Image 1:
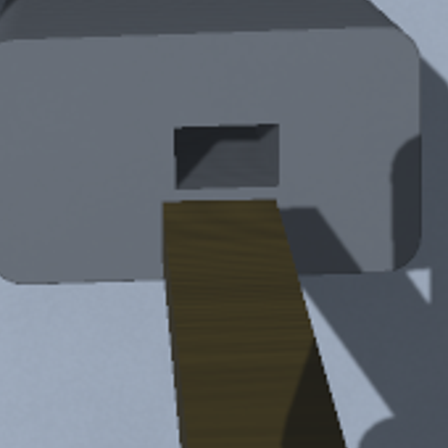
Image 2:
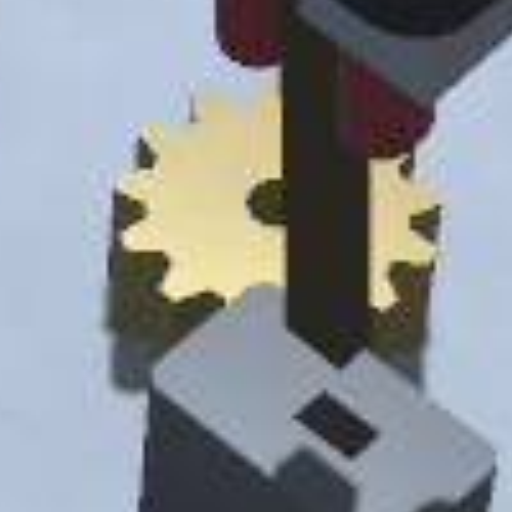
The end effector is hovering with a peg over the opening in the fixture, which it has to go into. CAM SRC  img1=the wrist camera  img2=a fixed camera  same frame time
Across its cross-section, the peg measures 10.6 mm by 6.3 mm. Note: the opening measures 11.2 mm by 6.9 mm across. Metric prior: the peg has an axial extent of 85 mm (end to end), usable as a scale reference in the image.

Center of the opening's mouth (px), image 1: [226, 156]
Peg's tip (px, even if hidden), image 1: [218, 228]
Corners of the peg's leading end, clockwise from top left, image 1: [167, 203], [270, 201], [269, 253], [167, 255]
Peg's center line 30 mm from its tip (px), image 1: [251, 408]
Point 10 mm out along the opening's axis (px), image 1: [235, 184]
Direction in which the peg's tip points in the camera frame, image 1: [-0.01, -0.29, 0.96]
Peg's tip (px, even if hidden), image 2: [328, 337]
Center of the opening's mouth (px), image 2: [337, 425]
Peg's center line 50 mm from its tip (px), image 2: [326, 127]
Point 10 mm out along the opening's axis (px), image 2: [342, 382]
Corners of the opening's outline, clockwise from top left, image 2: [291, 416], [323, 389], [382, 434], [350, 461]
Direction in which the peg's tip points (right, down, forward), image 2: [0.06, 0.64, 0.76]
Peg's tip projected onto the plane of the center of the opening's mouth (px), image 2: [317, 421]
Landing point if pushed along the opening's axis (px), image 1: [203, 170]
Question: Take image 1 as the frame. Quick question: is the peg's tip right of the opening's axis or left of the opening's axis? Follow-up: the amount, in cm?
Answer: Left, 0.3 cm
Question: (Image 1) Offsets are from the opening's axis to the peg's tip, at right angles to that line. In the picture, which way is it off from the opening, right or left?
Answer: left
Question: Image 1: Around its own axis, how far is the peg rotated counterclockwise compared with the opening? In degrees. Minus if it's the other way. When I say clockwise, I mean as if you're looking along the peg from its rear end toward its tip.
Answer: -1
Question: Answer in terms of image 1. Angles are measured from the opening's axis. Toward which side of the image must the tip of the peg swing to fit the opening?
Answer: Left
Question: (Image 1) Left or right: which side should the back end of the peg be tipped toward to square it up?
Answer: Right
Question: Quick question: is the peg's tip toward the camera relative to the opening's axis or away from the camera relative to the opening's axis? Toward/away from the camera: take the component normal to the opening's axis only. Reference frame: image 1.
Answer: Away
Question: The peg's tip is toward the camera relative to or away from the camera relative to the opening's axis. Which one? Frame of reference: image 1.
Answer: Away
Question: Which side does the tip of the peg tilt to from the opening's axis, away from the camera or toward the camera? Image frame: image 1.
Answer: Toward
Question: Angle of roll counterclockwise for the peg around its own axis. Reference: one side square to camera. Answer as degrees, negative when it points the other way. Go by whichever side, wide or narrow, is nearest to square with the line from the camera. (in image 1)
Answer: -10
